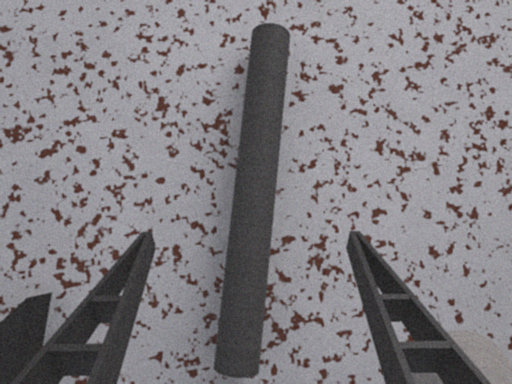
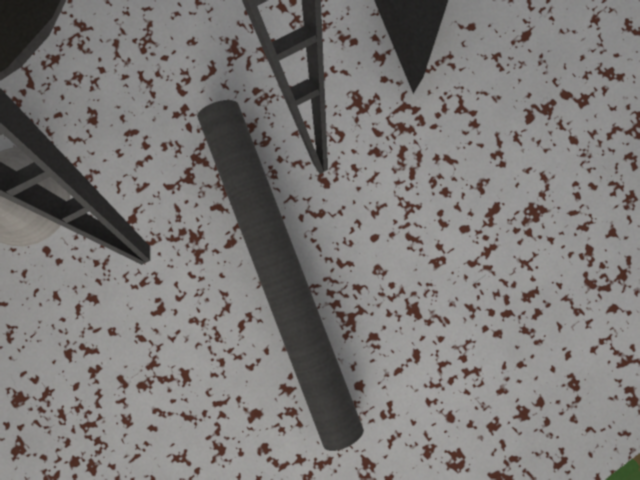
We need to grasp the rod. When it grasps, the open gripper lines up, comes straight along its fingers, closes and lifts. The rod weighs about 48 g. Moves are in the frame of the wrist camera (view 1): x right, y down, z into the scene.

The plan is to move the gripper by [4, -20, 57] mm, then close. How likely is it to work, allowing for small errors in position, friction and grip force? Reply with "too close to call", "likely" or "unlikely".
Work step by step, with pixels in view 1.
Open fingertips: [197, 183] and [325, 182]
Their height above the table: 11 mm
Way in: clear.
The fingers overlap it by 16 mm from their tips.
Width at the pads: 20 mm
Once gripped, the pads press on it about 10° from head-on.
Weight: about 48 g
Center of mass: [255, 189]
The pads can hold that.
Answer: likely

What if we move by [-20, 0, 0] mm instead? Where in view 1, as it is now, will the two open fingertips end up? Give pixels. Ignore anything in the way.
[92, 240] and [286, 239]

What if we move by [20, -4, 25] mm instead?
[224, 221] and [382, 221]

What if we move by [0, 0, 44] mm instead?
[183, 226] and [321, 226]

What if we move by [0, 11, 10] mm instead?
[162, 268] and [339, 267]

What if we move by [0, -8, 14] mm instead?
[165, 211] and [337, 211]

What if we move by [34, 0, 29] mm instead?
[258, 230] and [412, 229]

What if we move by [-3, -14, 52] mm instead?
[180, 194] and [311, 194]

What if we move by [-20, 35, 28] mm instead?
[124, 316] and [278, 315]
